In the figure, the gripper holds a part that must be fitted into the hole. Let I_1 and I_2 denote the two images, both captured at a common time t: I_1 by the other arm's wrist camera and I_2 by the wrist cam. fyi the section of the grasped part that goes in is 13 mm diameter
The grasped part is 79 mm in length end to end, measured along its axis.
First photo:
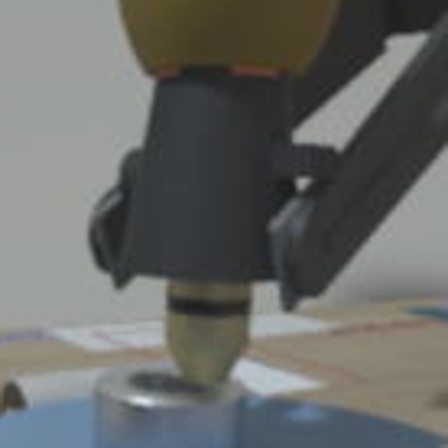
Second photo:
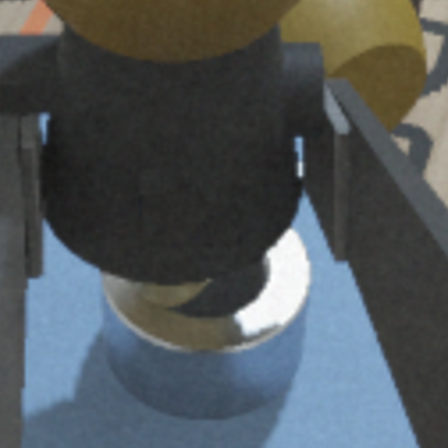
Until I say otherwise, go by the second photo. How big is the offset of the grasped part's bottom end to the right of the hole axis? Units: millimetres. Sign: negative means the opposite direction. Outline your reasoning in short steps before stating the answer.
Tip at [168, 282], hole at [205, 267]
Gap along the axis ≈ 0.7 mm
Pushed straight in, it lands at [168, 286]
Its miss has a component of 36.8 px left
Scale that way ≈ 8.9 px/mm
Offset = 36.8 / 8.9 = 4.1 mm
=> -4.1

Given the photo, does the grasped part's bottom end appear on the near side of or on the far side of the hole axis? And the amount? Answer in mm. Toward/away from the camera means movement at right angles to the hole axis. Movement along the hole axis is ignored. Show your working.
The second photo: tip at [168, 282], hole at [205, 267]
The first photo: tip at [204, 379], hole at [171, 382]
Let g be the gap along the axis, d the offset away from the second photo's camera, and s the offset to the right in the second photo
s ≈ -4.1 mm
In the second photo it looks -1.9 mm out along the axis: 0.63 g + 0.77 d + 0.01 s = -1.9
In the first photo it looks 0.6 mm out along the axis: 0.97 g - 0.19 d + 0.15 s = 0.6
Solving: g = 0.7 mm, d = -3.0 mm
=> 3.0 mm to the near side

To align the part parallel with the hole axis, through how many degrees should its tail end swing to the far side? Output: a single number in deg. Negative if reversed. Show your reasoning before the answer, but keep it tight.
If it were straight, the part would be seen about 39° from end-on
It's seen about 39° from end-on
Its tail end leans 39 - 39 = 0°
=> 0

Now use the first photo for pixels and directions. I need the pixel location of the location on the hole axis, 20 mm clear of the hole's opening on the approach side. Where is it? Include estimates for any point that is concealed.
[177, 252]

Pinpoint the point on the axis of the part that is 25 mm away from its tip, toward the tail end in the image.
[213, 214]

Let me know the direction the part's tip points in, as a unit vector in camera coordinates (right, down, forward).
[-0.03, 0.97, 0.22]

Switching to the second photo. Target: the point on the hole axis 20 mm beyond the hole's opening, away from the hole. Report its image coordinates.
[210, 146]

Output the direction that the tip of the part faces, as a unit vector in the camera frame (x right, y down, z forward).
[0.01, 0.70, 0.72]

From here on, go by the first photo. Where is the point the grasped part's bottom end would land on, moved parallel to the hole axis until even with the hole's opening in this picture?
[203, 384]
